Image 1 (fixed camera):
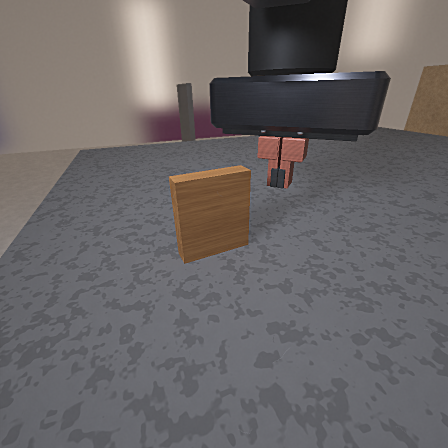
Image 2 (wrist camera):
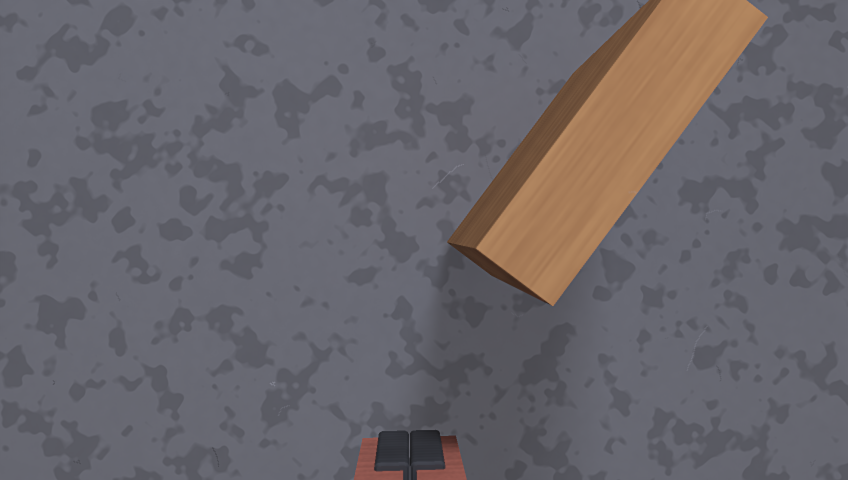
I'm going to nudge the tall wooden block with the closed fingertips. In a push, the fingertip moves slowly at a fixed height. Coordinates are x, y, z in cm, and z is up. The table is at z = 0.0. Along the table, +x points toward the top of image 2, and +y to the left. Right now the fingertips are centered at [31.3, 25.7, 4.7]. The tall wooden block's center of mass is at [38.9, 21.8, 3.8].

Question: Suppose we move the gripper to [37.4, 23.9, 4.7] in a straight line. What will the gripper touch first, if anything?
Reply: The tall wooden block
